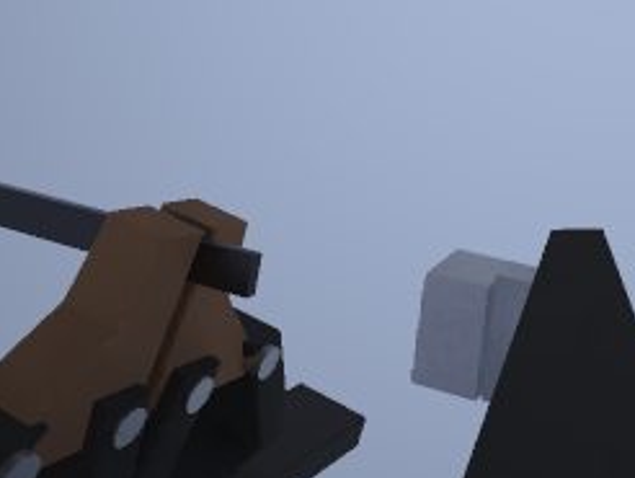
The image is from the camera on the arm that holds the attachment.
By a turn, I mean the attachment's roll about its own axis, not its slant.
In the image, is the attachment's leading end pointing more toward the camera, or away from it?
away

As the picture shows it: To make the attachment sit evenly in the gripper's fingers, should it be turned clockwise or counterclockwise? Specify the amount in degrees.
23° counterclockwise

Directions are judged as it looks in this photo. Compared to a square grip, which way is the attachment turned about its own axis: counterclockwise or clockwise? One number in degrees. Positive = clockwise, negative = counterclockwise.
23

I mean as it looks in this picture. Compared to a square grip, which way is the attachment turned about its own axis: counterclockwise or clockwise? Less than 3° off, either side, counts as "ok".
clockwise
